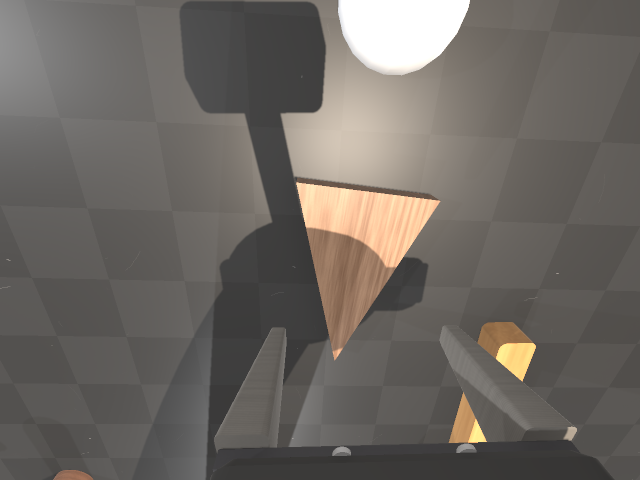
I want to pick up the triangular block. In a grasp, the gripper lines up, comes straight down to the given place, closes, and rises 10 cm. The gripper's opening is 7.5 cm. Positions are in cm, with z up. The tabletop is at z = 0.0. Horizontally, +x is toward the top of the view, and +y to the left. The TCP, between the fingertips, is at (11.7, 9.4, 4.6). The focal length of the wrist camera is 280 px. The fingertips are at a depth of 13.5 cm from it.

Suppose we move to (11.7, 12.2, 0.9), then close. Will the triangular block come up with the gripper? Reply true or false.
false

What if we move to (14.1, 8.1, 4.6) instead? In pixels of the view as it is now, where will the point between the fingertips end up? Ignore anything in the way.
(397, 293)
